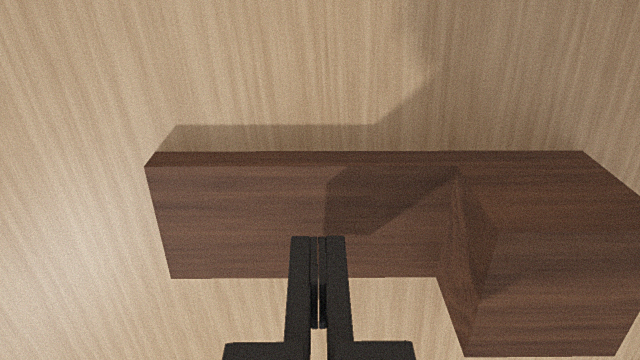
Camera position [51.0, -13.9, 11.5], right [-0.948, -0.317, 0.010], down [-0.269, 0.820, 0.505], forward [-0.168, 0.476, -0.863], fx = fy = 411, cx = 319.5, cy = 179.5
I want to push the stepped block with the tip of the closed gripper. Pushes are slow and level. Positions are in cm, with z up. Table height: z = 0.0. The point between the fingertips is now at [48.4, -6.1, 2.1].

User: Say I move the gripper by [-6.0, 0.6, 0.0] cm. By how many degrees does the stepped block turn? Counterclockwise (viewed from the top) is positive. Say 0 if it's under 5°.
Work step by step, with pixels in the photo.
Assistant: The push goes from [318, 259] to [485, 315].
In the photo, it goes mostly right.
The center of mass is at [445, 237]. Projected to the push's height, it's at [450, 249].
The push's line passes below the center of mass.
Pushing right, below the center of mass, turns it counterclockwise.
Answer: 11

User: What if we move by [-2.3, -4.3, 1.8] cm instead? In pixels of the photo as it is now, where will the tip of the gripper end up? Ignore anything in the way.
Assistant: [481, 196]

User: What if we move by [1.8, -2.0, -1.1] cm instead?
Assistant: [281, 169]

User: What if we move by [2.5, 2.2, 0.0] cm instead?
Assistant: [218, 292]

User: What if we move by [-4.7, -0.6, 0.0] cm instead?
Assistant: [466, 281]

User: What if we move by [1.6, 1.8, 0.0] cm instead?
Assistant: [250, 289]
